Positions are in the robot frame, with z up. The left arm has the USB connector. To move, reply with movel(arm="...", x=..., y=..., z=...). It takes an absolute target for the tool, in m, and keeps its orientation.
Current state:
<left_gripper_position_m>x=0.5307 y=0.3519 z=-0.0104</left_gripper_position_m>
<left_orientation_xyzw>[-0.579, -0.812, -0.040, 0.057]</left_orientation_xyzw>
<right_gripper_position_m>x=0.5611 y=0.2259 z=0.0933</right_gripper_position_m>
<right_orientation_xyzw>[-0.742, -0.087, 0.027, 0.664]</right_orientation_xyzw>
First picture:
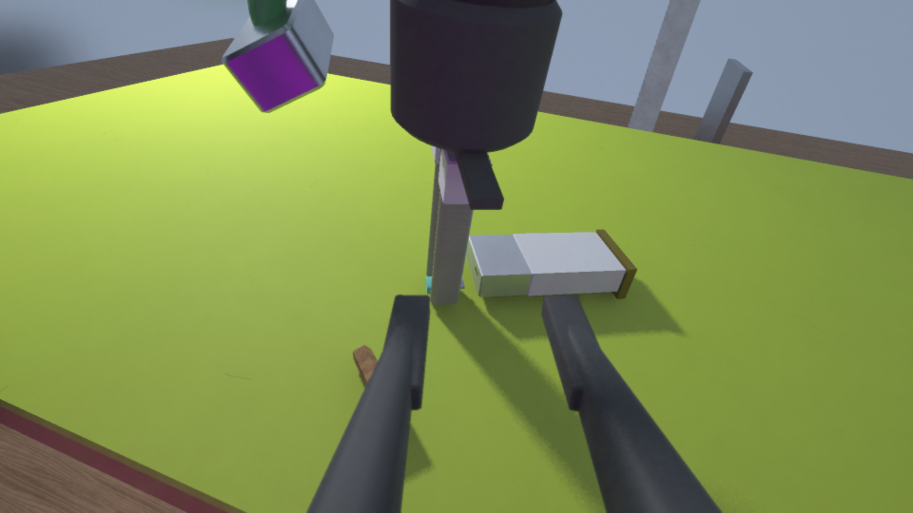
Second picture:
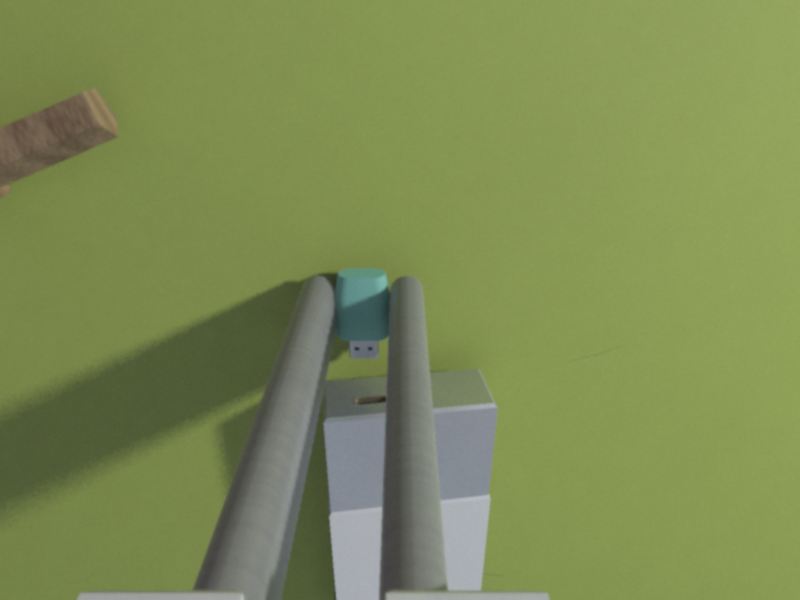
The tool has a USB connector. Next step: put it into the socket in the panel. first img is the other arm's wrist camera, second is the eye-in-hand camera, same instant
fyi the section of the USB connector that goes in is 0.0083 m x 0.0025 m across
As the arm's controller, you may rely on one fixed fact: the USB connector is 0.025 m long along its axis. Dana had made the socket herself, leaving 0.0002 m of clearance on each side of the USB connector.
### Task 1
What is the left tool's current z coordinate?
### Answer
-0.0104 m
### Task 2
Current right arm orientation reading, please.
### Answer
[-0.742, -0.087, 0.027, 0.664]
